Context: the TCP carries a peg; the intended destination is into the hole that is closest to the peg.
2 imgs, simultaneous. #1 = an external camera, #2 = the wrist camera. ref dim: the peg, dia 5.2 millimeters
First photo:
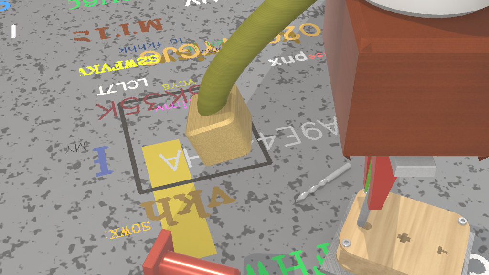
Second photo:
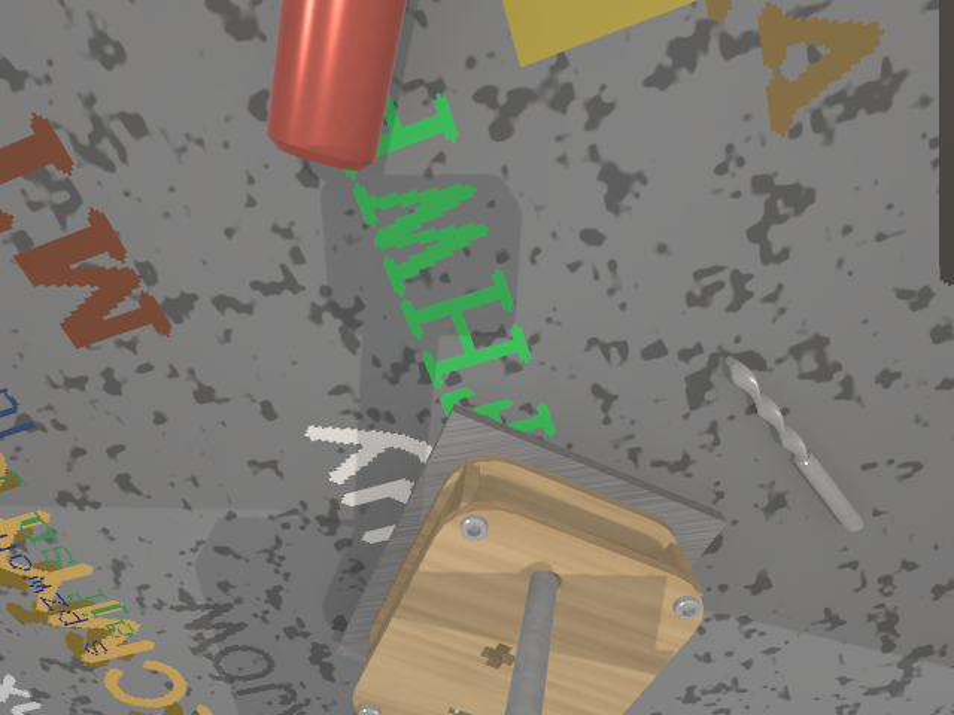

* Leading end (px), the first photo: (360, 223)
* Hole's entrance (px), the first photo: (366, 225)
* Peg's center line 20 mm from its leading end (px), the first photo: (366, 206)
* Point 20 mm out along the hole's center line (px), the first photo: (371, 202)
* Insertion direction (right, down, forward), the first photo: [0.01, 0.74, 0.67]
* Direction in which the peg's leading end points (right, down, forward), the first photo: [0.00, 0.60, 0.80]
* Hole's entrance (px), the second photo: (546, 584)
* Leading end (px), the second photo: (543, 579)
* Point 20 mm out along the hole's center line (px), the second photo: (556, 688)
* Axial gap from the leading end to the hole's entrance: 2.7 mm
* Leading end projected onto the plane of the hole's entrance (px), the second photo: (542, 568)
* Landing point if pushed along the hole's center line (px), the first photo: (360, 226)
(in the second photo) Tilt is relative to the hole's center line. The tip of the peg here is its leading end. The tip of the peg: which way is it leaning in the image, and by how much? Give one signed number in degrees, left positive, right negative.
-11.0°
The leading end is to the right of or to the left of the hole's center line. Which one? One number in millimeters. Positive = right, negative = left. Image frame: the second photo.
-0.5
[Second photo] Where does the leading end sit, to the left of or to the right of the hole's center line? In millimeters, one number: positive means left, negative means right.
0.5
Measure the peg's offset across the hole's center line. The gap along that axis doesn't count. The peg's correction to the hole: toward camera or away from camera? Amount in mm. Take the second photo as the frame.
Away from camera, 4.0 mm.
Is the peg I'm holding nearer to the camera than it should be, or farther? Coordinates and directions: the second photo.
It's nearer than it should be.
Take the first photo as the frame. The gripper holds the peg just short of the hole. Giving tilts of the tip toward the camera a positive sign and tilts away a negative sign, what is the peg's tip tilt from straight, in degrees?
-10.3°
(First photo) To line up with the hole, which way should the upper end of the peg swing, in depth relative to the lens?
Away from the lens
